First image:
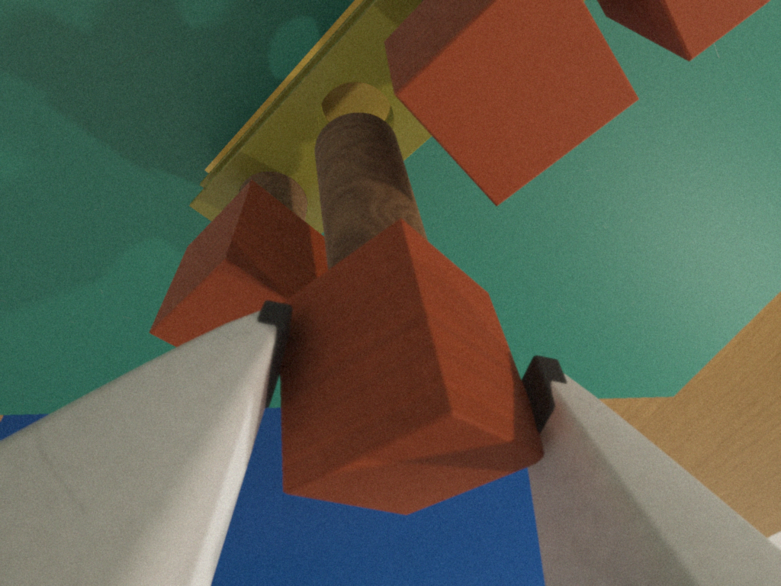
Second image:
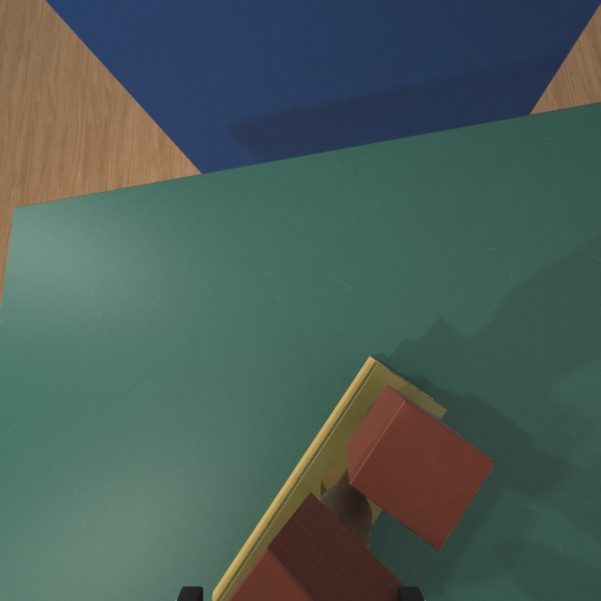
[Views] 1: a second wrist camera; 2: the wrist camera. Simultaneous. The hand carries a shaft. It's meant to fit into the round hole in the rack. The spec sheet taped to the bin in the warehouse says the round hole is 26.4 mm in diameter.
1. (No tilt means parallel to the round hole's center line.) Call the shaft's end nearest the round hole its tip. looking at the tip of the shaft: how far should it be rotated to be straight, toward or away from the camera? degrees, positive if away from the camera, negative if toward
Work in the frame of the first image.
+10°

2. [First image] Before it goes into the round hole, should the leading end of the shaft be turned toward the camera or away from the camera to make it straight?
away

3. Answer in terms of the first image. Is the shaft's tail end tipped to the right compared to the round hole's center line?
yes

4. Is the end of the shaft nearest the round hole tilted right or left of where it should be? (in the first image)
left
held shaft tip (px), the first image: [356, 150]
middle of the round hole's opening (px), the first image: [356, 121]
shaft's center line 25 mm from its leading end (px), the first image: [367, 203]
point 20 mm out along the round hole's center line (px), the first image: [356, 145]
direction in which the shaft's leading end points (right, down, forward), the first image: [-0.16, -0.76, 0.62]
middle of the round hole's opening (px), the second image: [344, 491]
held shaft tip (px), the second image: [344, 514]
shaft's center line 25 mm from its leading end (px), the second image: [336, 536]
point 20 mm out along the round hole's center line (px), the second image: [344, 510]
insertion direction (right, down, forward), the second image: [0.12, 0.12, 0.99]
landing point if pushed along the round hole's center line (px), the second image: [344, 491]
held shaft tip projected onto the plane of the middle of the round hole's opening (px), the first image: [356, 121]

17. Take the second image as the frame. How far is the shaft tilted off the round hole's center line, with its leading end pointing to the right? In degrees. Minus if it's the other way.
8

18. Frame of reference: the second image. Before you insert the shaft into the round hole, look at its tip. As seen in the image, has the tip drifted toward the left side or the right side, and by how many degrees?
The right side, 8 degrees
